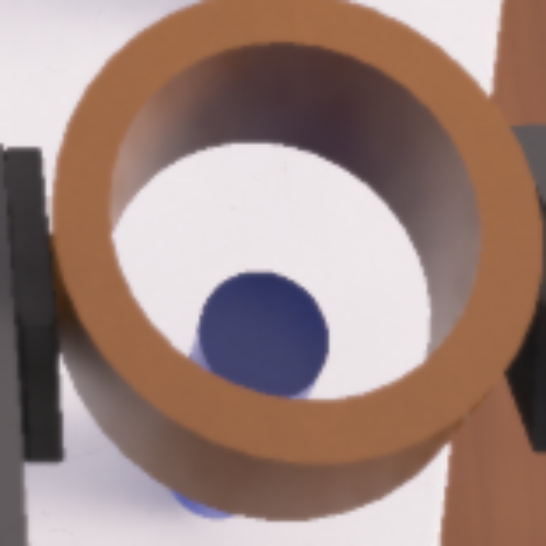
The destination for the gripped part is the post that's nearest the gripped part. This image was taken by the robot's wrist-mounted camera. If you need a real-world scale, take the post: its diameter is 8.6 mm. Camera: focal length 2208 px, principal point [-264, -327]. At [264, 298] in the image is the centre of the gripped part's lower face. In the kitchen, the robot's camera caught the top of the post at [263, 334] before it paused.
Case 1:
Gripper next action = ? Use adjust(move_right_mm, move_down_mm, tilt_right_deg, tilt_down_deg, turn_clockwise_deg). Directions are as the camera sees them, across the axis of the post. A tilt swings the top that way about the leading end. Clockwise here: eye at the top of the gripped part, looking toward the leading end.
adjust(0.5, 0.7, 0, 0, 0)
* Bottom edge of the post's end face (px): [271, 400]
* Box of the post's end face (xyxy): [198, 271, 329, 400]
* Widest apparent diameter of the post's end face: 136 px
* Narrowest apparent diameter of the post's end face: 124 px
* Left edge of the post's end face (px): [198, 336]

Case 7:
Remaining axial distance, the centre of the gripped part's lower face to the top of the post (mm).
Can't tell exactly from nearly end-on: about 4 to 20 mm. A look from the side would help.
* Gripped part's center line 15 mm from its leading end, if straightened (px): [287, 232]
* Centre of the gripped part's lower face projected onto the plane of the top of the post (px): [254, 324]
